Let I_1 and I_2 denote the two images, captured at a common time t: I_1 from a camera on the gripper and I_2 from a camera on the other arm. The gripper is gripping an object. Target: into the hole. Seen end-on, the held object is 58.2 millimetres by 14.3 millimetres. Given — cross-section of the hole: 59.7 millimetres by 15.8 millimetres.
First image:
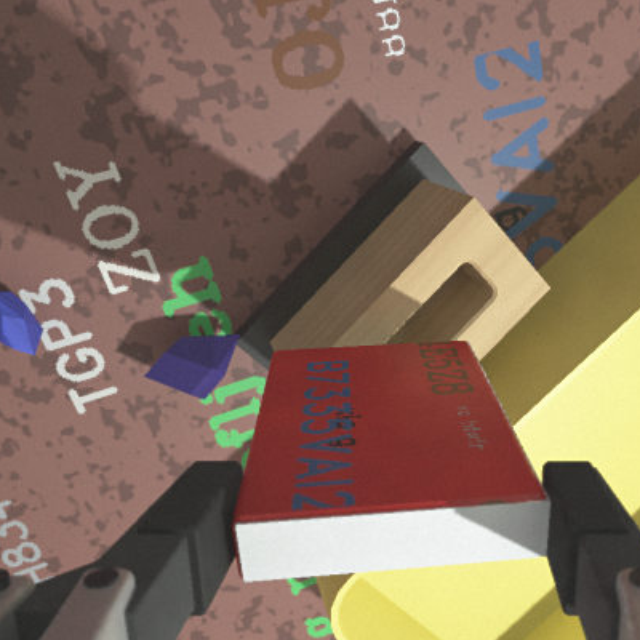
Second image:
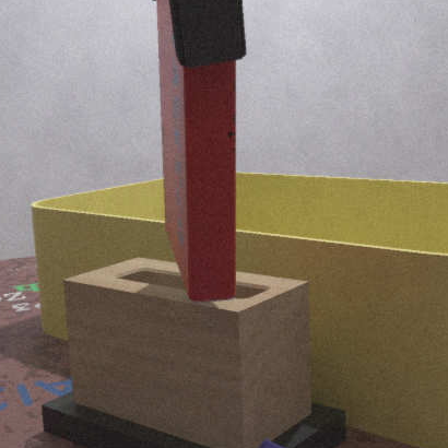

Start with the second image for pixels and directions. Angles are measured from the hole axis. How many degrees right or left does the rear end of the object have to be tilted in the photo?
2° left.

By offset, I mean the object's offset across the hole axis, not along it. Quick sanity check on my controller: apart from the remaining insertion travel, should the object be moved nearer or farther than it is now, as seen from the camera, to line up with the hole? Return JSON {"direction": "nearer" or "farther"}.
{"direction": "farther"}

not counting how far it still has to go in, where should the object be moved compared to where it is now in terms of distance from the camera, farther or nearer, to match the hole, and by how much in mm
farther, 17.4 mm

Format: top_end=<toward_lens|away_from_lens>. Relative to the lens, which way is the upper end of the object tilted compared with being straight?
top_end=toward_lens

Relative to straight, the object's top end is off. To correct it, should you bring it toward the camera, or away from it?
away

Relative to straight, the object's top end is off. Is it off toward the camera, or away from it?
toward

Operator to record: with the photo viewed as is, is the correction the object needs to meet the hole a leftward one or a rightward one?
Leftward

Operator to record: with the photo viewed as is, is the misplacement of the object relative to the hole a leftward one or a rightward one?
Rightward

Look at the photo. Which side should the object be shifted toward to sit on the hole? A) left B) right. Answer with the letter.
A

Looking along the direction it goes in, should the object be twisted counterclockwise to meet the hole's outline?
Yes.

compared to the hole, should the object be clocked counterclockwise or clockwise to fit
counterclockwise

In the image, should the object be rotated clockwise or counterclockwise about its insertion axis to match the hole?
counterclockwise
